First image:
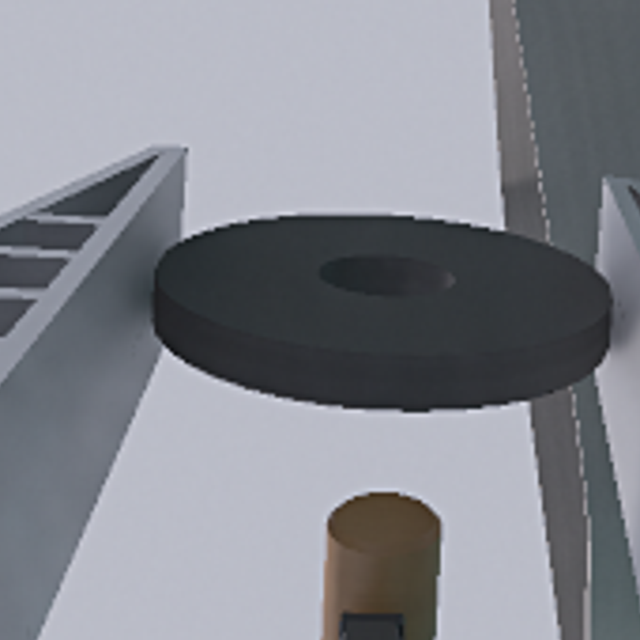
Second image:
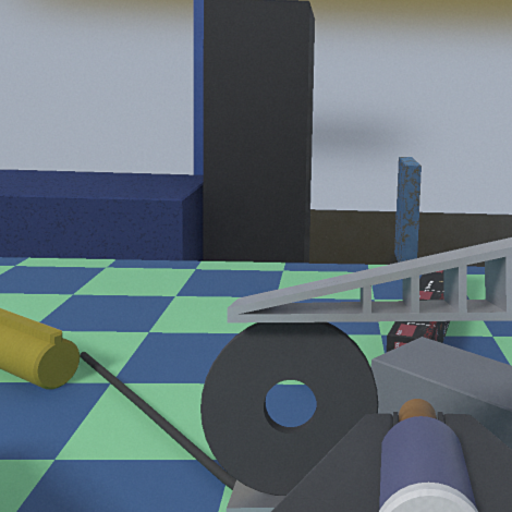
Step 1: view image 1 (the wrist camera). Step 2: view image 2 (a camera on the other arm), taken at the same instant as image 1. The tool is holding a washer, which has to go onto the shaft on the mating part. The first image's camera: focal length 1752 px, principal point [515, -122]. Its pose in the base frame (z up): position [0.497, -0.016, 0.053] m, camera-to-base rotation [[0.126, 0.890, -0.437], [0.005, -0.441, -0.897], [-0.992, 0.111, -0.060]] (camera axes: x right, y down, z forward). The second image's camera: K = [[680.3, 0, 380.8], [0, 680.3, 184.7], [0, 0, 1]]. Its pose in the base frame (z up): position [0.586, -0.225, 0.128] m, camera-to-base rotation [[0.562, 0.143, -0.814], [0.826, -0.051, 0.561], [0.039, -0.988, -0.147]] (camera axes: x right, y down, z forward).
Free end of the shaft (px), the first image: [384, 517]
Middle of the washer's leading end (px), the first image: [382, 326]
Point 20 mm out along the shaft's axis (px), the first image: [400, 234]
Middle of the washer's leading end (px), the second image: [290, 406]
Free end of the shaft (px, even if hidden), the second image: [417, 416]
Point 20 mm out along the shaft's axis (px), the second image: [414, 389]
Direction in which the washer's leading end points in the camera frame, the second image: [0.07, -0.04, -1.00]
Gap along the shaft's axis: 1.8 mm
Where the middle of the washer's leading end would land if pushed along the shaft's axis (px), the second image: [288, 409]
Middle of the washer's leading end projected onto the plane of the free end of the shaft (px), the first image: [381, 347]

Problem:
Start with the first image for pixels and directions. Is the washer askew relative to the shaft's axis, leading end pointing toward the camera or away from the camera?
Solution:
Toward

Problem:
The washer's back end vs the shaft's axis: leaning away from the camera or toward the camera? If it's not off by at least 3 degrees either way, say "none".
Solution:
Away

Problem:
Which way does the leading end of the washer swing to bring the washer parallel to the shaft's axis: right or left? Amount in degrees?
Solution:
Right, 1 degree

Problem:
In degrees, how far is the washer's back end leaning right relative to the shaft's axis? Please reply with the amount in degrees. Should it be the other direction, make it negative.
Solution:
1

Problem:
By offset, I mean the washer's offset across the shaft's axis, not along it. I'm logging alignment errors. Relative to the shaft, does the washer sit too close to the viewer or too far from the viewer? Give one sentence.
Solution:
It sits too far from the viewer.

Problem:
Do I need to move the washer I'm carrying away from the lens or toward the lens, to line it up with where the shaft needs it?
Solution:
I need to move it toward the lens.

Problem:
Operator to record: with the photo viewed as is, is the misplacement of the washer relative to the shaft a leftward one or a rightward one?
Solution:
Leftward

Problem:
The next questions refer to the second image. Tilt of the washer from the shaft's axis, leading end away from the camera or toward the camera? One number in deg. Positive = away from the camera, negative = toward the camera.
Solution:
-2

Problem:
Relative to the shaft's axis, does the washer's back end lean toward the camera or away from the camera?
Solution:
Away
